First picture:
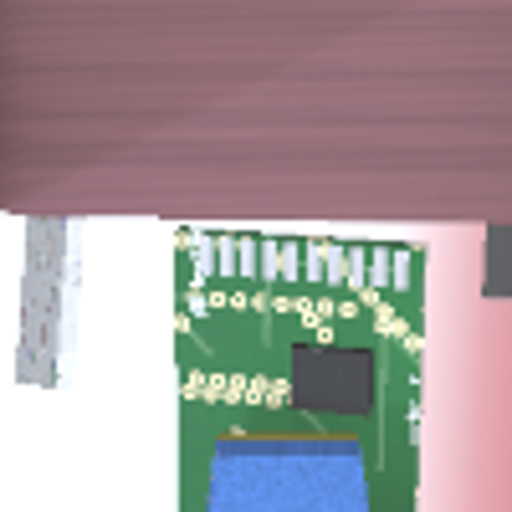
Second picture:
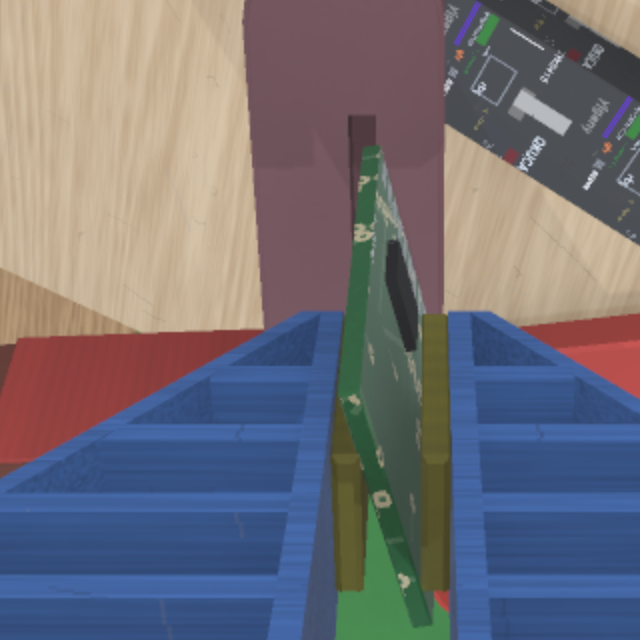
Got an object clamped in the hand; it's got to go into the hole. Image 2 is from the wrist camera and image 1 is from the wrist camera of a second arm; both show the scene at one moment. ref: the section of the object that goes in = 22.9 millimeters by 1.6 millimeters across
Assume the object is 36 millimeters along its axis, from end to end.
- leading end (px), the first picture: [299, 236]
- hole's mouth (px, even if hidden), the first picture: [295, 186]
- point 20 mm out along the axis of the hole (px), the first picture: [289, 397]
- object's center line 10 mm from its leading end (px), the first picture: [297, 340]
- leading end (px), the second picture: [400, 249]
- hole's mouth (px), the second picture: [364, 222]
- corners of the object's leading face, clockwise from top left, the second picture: [363, 146], [380, 143], [435, 344], [419, 346]
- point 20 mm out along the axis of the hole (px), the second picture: [355, 345]
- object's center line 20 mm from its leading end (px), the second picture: [394, 379]
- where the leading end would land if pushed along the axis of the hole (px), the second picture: [401, 217]
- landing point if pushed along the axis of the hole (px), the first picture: [301, 174]
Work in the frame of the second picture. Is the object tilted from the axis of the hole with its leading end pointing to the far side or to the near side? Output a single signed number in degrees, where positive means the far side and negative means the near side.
1
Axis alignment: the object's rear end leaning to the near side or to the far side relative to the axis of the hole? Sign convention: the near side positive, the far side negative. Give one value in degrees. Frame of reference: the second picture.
1
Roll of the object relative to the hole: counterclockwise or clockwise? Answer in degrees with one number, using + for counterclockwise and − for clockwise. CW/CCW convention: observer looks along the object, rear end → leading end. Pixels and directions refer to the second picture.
13
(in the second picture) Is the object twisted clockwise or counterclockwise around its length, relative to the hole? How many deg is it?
counterclockwise, 13 deg
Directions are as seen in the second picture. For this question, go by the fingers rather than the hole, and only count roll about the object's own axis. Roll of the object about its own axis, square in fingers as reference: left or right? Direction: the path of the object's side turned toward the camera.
left
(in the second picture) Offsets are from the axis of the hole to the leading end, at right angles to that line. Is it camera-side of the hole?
Yes.
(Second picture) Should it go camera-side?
No.
